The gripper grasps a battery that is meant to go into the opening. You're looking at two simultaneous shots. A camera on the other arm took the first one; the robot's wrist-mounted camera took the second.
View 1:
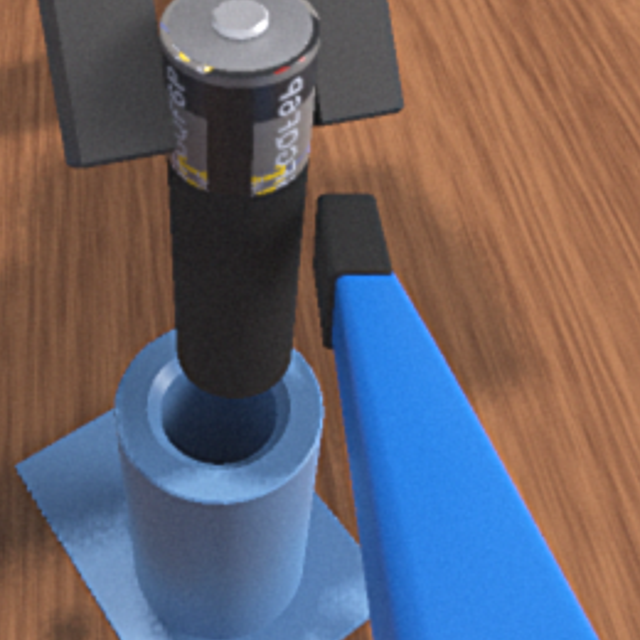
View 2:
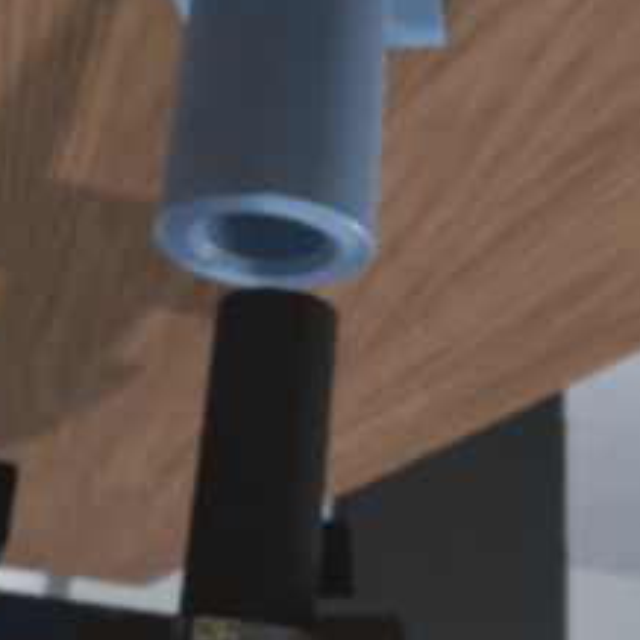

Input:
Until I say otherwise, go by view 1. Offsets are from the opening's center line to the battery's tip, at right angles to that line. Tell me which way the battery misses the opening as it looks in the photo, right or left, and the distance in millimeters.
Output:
Right, 2.5 millimeters

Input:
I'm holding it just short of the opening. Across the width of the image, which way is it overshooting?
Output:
To the right.

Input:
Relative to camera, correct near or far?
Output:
Near
